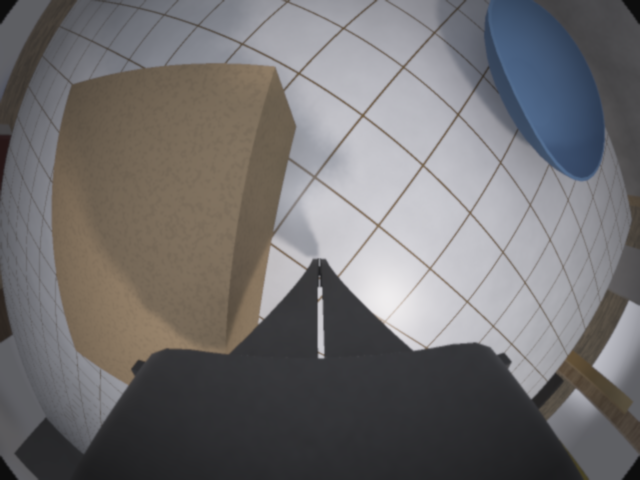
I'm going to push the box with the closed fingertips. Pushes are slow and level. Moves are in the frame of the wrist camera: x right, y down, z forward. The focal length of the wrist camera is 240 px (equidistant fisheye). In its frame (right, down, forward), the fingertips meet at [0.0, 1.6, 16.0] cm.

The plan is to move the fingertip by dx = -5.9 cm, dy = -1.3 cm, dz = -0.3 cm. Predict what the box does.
It slides along with almost no turn.

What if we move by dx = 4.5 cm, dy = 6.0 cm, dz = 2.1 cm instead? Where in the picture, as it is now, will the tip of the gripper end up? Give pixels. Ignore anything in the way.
[375, 333]

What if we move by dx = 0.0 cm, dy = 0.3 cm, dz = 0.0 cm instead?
[319, 267]

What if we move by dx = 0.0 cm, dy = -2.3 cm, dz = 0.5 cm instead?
[319, 229]
